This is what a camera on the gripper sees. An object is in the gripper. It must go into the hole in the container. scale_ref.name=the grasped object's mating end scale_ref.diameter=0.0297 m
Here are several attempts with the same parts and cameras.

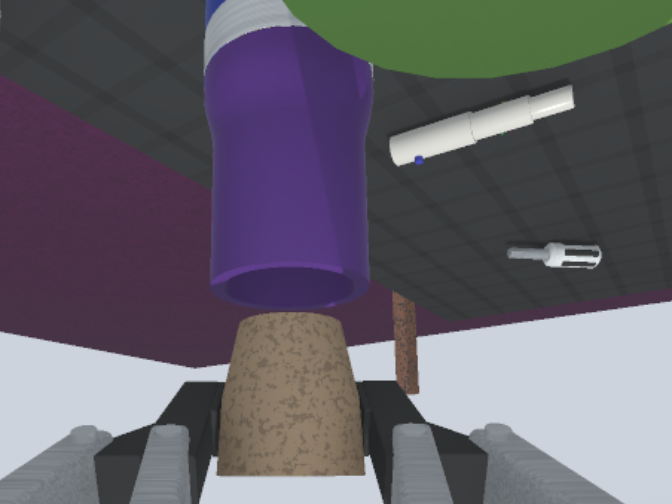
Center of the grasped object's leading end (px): (289, 325)
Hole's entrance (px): (289, 289)
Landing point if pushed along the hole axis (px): (289, 289)
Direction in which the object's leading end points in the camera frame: [0.00, -0.98, 0.19]
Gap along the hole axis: 8.3 mm

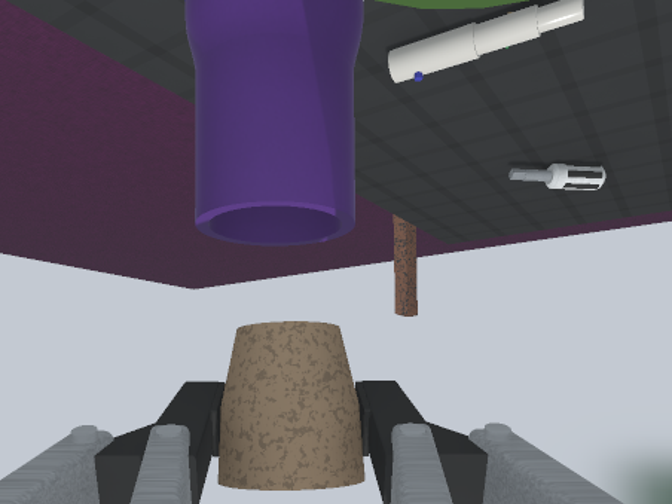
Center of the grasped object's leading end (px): (288, 329)
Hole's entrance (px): (275, 226)
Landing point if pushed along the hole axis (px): (287, 224)
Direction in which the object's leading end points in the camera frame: [-0.02, -1.00, 0.09]
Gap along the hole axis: 23.3 mm

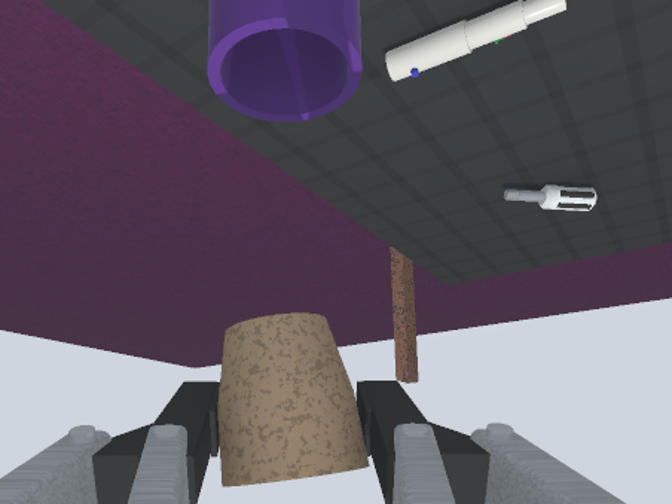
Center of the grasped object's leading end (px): (275, 326)
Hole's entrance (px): (284, 76)
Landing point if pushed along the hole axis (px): (275, 91)
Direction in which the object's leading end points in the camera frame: [-0.13, -0.98, 0.16]
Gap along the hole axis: 58.6 mm

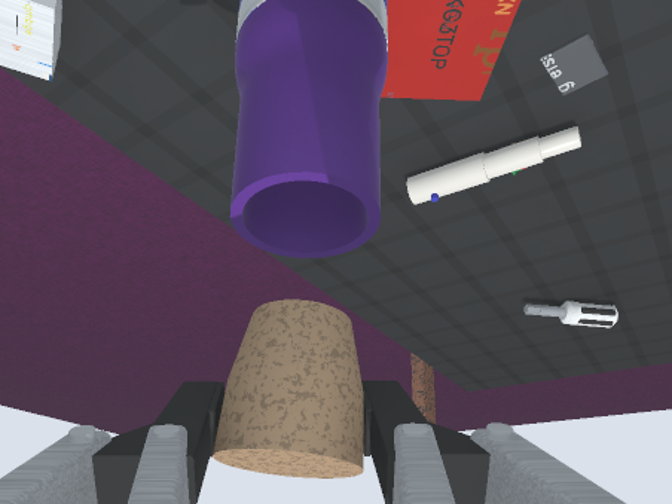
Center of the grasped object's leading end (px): (301, 321)
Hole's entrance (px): (304, 220)
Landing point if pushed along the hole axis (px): (305, 227)
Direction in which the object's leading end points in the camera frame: [0.10, -0.93, 0.34]
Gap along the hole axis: 25.1 mm

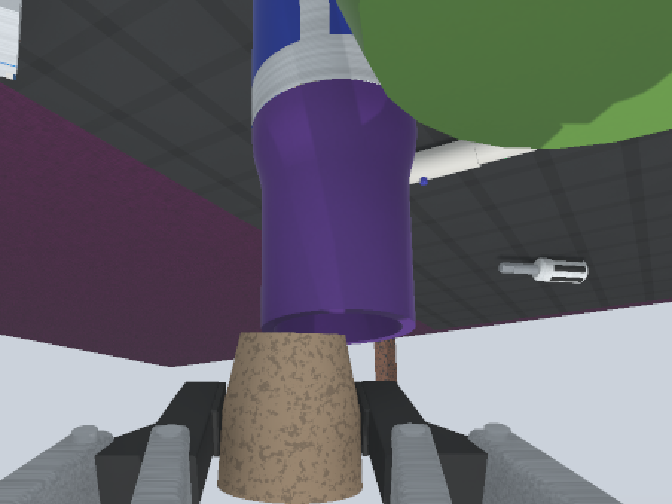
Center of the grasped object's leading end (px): (292, 333)
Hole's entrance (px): (337, 329)
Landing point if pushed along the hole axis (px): (292, 319)
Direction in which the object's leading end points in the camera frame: [0.02, -1.00, -0.02]
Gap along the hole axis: 3.1 mm

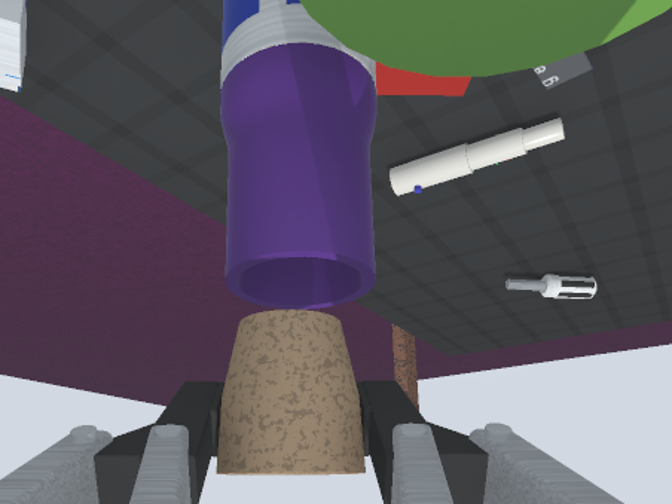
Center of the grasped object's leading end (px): (289, 324)
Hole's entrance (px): (300, 283)
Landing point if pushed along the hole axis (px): (289, 274)
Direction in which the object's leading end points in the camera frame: [0.00, -0.98, 0.22]
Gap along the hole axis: 12.1 mm

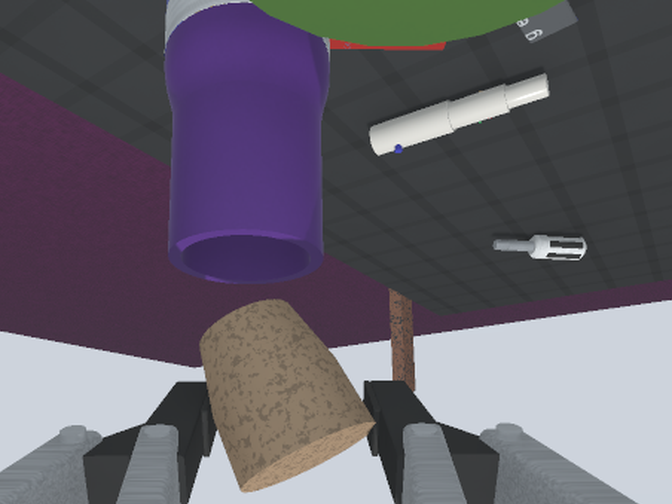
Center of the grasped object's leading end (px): (245, 328)
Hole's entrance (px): (246, 260)
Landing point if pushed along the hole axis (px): (246, 260)
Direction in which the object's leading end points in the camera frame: [-0.43, -0.85, 0.32]
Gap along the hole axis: 16.2 mm
